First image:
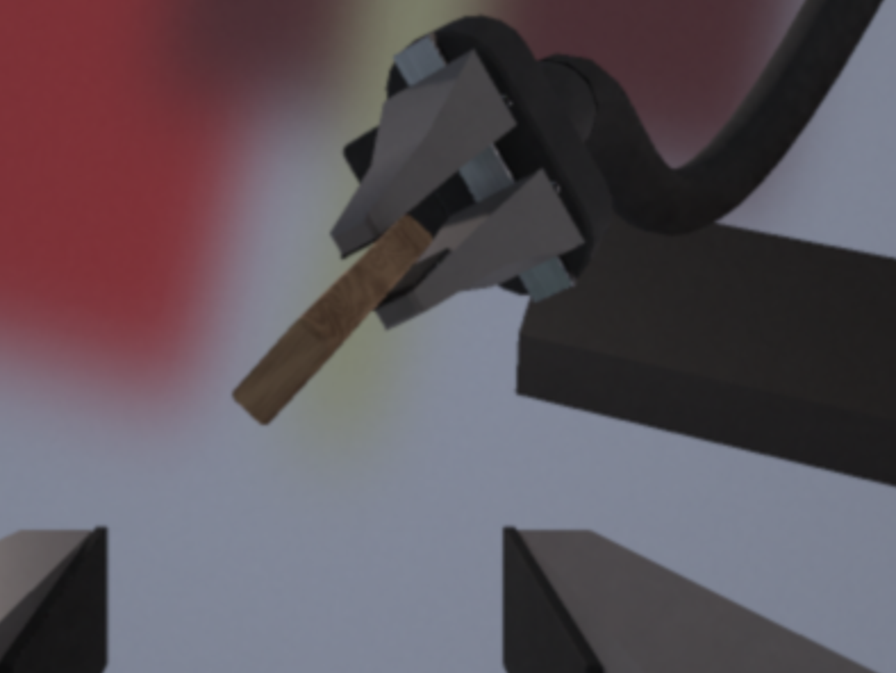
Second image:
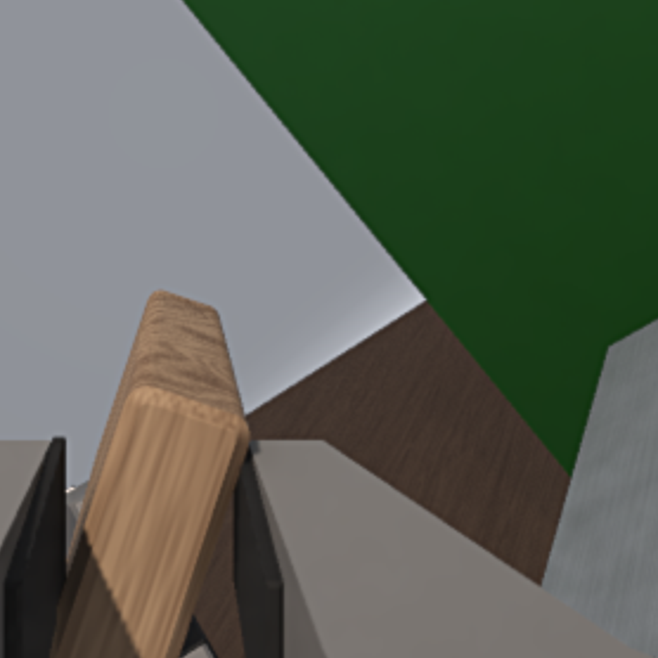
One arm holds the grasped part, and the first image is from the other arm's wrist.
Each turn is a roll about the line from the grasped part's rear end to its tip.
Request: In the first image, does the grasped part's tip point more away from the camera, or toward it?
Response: toward
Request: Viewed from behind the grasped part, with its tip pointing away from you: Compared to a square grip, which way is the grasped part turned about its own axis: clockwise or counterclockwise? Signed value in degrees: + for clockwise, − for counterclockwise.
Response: 18
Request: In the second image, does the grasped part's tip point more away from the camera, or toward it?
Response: away
